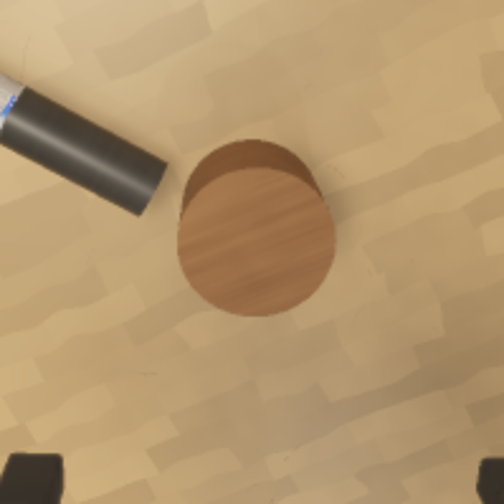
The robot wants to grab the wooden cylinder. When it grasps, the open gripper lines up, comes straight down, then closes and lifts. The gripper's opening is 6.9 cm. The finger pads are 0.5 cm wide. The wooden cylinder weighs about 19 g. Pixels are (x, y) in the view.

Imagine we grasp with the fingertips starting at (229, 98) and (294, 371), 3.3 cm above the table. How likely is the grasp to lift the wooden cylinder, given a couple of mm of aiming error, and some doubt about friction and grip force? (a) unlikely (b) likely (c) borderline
a
